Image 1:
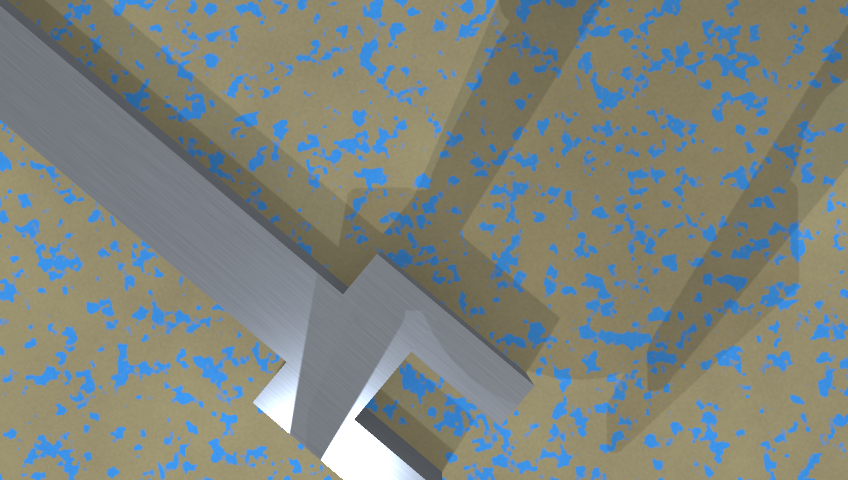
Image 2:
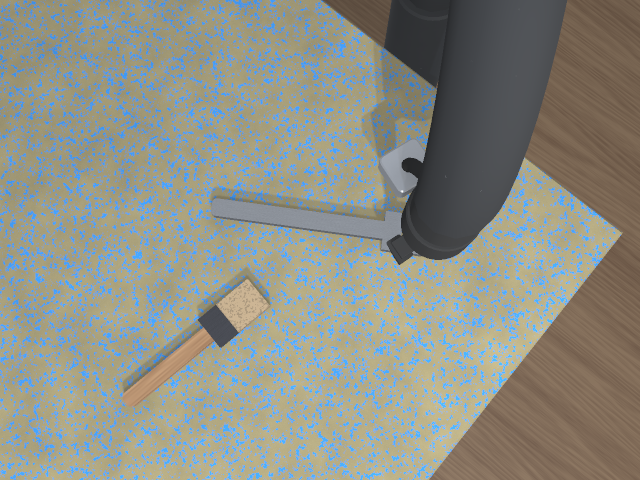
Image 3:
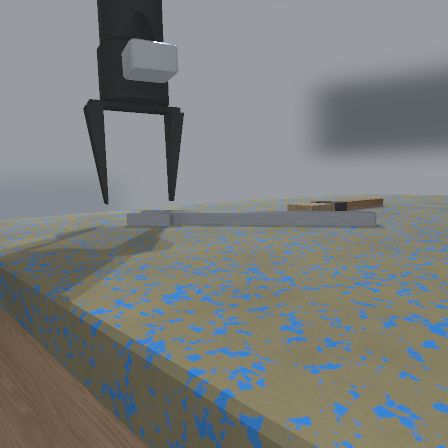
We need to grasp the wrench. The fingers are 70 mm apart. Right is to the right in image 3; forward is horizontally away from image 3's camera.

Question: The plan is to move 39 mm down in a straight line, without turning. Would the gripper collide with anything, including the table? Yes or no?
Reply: Yes
